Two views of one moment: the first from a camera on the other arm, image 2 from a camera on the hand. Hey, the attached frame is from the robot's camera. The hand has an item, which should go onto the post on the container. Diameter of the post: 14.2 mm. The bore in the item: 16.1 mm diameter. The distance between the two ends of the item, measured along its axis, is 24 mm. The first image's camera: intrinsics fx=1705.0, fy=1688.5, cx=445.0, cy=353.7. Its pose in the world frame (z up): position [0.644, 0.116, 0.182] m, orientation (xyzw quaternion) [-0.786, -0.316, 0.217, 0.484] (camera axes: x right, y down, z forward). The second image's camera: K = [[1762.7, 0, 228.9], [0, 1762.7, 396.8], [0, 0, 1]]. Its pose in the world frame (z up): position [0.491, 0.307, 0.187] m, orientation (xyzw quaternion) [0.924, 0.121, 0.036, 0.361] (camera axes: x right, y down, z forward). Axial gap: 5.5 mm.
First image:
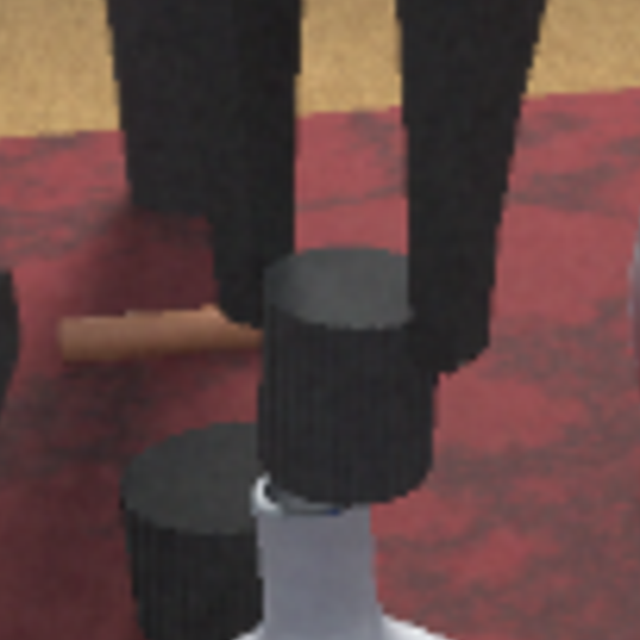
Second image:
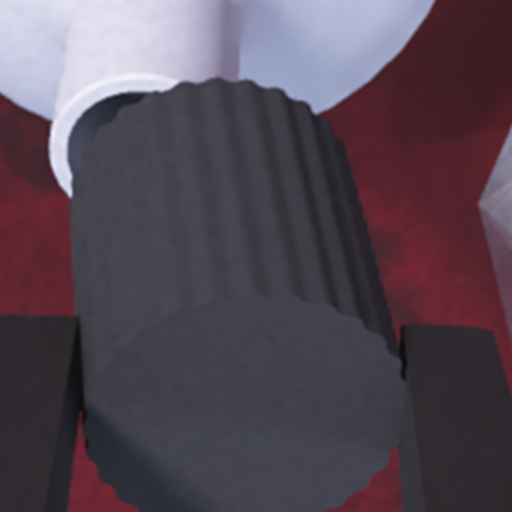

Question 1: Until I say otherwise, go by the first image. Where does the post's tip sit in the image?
[311, 487]
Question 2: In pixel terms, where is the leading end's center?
[345, 458]
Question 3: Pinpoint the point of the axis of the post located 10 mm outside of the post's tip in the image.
[305, 416]
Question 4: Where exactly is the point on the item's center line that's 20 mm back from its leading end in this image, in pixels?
[351, 313]
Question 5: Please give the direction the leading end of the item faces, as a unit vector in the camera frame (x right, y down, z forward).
[-0.07, 0.87, 0.49]
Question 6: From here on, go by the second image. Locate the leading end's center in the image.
[212, 200]
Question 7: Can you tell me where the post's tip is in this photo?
[142, 156]
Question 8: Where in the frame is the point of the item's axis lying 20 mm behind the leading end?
[240, 382]
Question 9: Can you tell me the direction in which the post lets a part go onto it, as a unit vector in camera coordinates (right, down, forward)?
[0.02, -0.68, 0.74]
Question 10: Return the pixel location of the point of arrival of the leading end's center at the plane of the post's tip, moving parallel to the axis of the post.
[214, 156]
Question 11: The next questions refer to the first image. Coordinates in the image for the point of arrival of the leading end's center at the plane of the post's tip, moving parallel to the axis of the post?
[347, 497]
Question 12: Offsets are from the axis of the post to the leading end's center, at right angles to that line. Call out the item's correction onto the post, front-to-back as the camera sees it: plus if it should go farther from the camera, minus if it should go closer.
+3.2 mm
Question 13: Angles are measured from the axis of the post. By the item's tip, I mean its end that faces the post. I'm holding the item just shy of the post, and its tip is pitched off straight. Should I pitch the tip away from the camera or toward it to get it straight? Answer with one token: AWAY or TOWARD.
TOWARD
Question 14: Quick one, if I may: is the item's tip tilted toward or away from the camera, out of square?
Away
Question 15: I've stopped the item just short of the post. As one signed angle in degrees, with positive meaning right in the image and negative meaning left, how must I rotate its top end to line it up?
-6°
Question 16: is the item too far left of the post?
no
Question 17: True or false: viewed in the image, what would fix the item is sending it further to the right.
False
